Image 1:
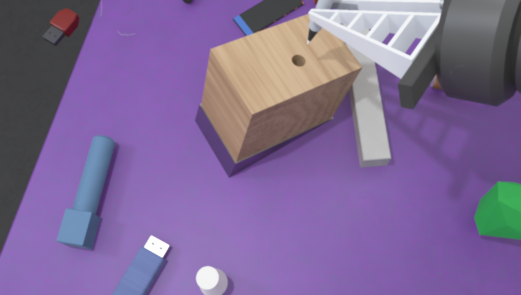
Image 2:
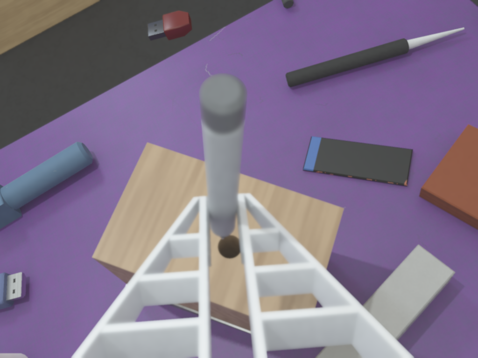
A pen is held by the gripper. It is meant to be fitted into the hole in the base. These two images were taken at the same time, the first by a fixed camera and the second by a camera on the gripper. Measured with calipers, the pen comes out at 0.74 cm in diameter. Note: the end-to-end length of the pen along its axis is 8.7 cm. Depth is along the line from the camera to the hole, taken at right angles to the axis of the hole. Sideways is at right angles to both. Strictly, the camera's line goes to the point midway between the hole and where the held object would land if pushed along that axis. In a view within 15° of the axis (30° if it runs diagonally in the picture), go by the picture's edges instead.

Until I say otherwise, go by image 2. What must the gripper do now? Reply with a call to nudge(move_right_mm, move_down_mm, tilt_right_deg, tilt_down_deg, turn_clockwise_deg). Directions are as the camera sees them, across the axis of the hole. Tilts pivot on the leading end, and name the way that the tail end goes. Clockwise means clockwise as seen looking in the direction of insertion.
nudge(2.2, -1.9, -1, 0, 0)
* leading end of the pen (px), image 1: (307,43)
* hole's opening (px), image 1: (298,60)
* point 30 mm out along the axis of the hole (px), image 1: (312,28)
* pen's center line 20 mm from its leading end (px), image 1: (317,20)
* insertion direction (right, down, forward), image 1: [-0.19, 0.45, 0.87]
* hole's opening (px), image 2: (229,246)
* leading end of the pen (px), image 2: (222,237)
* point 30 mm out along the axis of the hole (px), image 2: (229,223)
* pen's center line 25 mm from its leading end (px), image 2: (222,214)
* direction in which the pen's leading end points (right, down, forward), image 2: [-0.03, 0.38, 0.93]
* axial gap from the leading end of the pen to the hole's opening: 20.0 mm
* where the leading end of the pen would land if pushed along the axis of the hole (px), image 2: (223,251)
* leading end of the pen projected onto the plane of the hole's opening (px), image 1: (299,64)
